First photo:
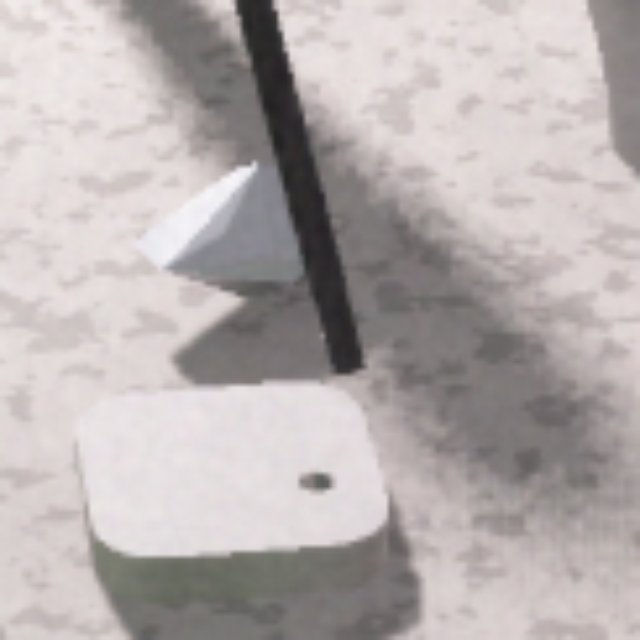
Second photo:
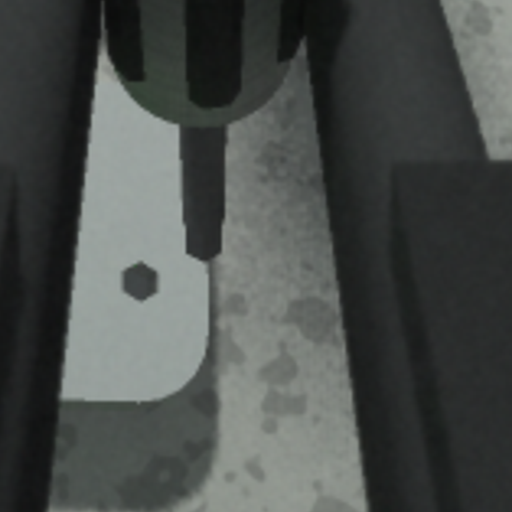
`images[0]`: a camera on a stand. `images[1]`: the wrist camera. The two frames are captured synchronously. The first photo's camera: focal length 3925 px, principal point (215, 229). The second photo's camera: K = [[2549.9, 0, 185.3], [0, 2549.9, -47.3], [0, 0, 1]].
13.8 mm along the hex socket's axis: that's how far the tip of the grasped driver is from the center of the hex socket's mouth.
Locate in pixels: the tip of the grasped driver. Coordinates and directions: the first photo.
(349, 367)
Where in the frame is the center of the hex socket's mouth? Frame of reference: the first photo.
(316, 482)
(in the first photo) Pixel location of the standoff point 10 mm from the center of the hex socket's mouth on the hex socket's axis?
(316, 405)
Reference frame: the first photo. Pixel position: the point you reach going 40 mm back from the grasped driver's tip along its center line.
(265, 47)
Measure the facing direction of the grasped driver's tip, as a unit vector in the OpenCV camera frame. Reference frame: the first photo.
[0.23, 0.86, 0.46]
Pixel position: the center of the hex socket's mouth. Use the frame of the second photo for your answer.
(140, 281)
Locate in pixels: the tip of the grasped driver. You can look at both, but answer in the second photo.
(203, 243)
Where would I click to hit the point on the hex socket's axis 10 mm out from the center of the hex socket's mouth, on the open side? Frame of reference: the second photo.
(159, 262)
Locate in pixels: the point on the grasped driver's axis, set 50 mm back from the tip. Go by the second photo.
(201, 84)
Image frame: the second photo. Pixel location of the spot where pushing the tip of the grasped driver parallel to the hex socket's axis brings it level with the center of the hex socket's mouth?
(175, 271)
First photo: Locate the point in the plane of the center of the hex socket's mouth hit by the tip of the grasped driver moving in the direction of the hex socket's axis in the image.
(348, 473)
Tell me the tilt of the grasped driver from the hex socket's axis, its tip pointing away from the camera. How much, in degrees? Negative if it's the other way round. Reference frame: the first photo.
-1
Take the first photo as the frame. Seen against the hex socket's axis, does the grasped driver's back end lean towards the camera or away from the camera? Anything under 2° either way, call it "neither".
neither
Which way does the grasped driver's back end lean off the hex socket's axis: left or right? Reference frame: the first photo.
left
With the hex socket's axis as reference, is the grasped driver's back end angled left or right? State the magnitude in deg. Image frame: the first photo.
left, 13°
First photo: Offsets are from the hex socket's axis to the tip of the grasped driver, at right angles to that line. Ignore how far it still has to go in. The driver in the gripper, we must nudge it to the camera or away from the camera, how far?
To the camera, 1.7 mm.
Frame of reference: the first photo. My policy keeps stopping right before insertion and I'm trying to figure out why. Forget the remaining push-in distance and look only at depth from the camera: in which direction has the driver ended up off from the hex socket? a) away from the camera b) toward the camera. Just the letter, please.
a
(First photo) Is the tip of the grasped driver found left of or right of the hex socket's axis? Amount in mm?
right, 3.6 mm
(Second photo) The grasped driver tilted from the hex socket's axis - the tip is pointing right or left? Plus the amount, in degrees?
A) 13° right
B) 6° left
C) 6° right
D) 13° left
A
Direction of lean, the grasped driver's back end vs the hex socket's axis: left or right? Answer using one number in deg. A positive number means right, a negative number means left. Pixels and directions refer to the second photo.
-13
